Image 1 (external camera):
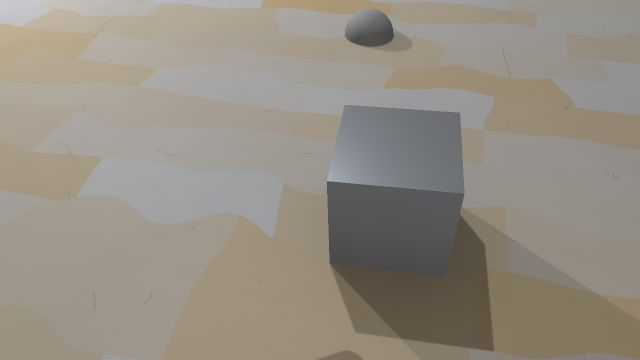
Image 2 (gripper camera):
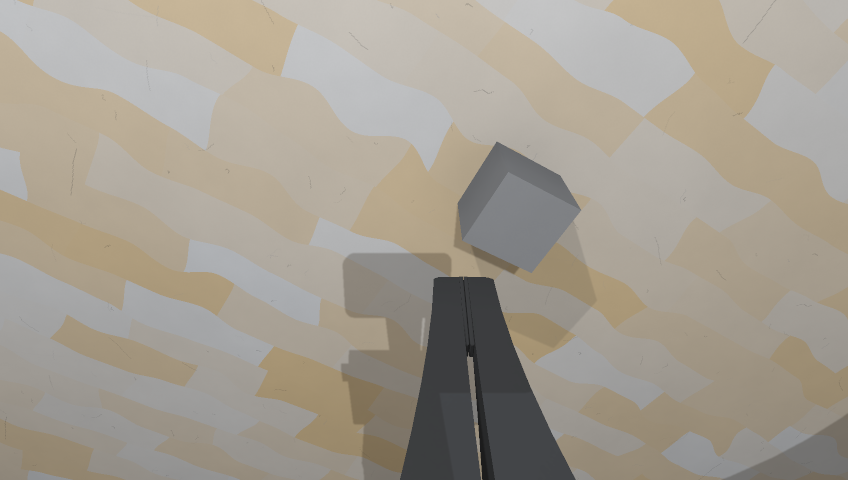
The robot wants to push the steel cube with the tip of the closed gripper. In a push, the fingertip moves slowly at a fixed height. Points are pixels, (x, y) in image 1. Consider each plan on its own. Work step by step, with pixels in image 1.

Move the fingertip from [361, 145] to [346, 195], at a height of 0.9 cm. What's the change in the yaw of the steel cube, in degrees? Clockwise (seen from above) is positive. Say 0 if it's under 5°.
Center of mass: [394, 189]
Looking along the push, its line passes 2.1 cm right of the center of mass.
Pushing on the right turns it counterclockwise.
Answer: -34

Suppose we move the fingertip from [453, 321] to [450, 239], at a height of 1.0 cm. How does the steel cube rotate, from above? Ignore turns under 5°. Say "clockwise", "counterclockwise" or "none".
Center of mass: [394, 189]
Looking along the push, its line passes 2.4 cm right of the center of mass.
Pushing on the right turns it counterclockwise.
Answer: counterclockwise

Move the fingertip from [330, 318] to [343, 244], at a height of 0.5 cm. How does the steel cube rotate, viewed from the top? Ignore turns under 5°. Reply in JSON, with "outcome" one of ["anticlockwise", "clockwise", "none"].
Center of mass: [394, 189]
Looking along the push, its line passes 1.9 cm left of the center of mass.
Pushing on the left turns it clockwise.
Answer: {"outcome": "clockwise"}

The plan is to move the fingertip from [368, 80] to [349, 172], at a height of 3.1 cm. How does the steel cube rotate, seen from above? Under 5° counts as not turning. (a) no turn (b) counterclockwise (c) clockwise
Center of mass: [394, 189]
Looking along the push, its line passes 1.9 cm right of the center of mass.
Pushing on the right turns it counterclockwise.
Answer: b

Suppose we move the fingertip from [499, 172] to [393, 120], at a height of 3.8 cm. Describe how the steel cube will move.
Center of mass: [394, 189]
Looking along the push, its line passes 2.2 cm right of the center of mass.
Pushing on the right turns it counterclockwise.
Answer: It slides, and turns counterclockwise by about 45° (seen from above).
